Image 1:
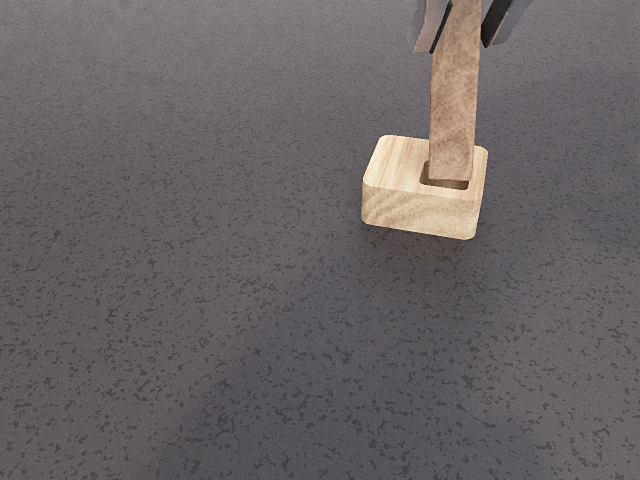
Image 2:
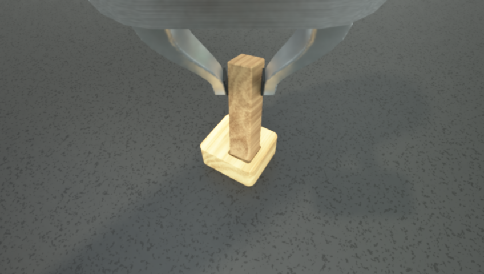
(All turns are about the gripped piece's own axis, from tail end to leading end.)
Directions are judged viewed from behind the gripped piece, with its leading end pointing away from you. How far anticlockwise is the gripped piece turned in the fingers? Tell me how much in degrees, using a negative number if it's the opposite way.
-29

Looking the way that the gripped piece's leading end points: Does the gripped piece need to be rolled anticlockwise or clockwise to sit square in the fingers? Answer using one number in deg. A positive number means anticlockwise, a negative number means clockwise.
+29

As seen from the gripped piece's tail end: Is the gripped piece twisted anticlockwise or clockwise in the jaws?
clockwise
